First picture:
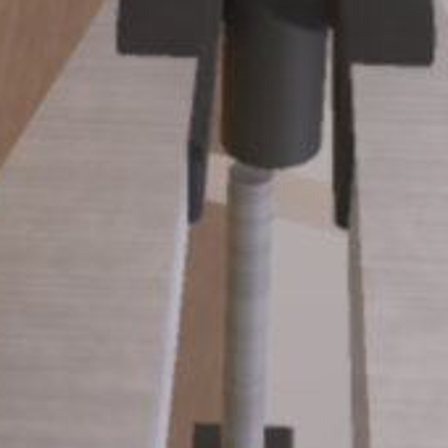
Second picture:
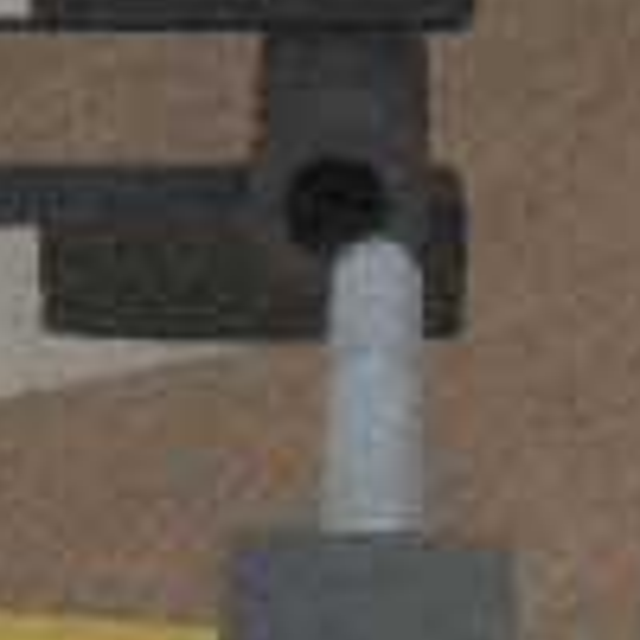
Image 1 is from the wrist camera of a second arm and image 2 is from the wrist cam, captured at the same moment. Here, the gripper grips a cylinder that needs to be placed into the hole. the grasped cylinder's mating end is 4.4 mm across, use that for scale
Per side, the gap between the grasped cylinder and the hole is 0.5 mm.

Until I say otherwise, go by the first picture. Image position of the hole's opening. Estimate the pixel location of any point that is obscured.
(271, 139)

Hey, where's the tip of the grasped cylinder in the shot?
(251, 171)

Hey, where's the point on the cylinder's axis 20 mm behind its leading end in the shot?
(245, 333)

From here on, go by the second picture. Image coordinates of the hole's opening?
(336, 208)

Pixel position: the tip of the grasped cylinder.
(377, 283)

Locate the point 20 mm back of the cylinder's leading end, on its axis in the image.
(373, 459)

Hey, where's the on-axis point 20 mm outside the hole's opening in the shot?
(328, 372)

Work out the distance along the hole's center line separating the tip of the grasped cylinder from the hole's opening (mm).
5.2

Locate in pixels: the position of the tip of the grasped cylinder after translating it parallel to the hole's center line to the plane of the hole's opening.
(378, 243)

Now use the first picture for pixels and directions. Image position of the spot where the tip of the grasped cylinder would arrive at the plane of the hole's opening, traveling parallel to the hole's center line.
(252, 125)

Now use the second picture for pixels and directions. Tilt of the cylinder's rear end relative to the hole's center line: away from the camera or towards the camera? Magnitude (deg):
0°

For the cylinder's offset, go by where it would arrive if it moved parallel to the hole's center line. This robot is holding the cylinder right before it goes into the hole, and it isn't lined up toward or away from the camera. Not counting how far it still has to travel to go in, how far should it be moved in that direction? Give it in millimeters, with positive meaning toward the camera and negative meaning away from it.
+1.7 mm

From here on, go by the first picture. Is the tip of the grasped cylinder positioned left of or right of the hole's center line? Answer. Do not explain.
Left

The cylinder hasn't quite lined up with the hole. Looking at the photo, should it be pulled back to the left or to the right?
It should be pulled back to the right.
